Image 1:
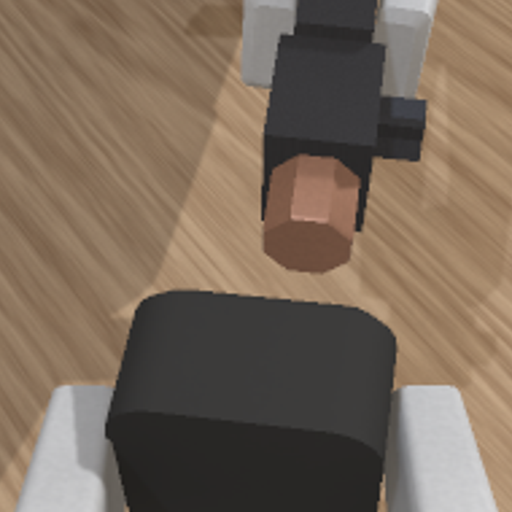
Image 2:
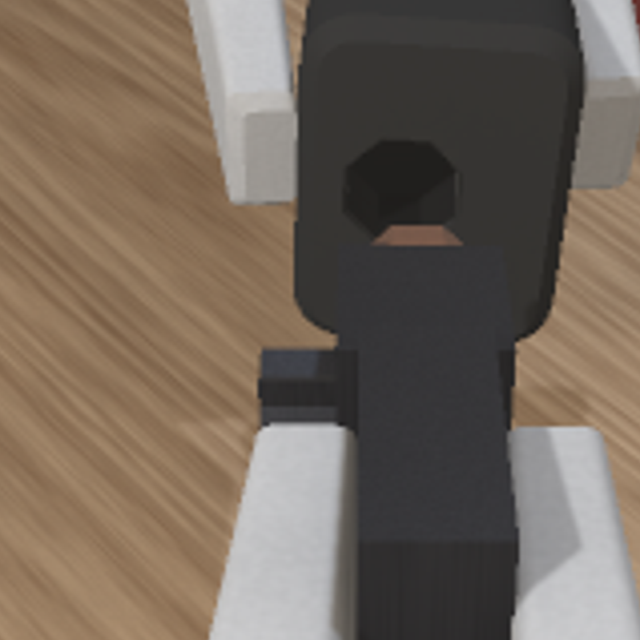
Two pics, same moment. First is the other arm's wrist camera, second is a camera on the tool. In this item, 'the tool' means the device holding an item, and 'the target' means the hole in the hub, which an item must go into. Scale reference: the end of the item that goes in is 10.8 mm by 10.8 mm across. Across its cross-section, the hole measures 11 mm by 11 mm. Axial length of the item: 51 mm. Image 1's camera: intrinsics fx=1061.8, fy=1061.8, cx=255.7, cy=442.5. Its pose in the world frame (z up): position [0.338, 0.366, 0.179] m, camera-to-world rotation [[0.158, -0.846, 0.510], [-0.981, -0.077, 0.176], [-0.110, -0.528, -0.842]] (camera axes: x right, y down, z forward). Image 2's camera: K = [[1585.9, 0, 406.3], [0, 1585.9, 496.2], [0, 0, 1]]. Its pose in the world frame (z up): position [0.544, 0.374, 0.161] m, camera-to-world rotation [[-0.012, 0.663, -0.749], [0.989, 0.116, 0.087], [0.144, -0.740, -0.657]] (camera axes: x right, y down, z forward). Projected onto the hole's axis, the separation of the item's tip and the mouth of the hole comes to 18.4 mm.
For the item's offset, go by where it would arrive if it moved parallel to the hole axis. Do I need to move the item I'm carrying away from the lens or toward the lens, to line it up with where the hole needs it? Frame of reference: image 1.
I need to move it away from the lens.
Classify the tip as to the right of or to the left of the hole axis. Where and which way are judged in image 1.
left
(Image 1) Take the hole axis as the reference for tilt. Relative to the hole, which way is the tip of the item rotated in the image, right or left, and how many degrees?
Right, 2 degrees
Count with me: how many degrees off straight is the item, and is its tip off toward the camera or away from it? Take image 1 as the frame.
3 degrees, away from the camera.
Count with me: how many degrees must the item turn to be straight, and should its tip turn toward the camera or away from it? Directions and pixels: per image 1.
3 degrees, toward the camera.
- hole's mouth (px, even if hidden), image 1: [296, 384]
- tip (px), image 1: [306, 247]
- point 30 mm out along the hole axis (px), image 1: [328, 188]
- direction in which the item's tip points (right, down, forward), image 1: [-0.13, 0.89, -0.43]
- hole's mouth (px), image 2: [402, 193]
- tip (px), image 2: [416, 277]
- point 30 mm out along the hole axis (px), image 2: [398, 369]
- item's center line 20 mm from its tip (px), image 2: [421, 399]
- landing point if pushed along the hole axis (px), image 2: [416, 177]
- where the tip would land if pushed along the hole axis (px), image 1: [285, 373]
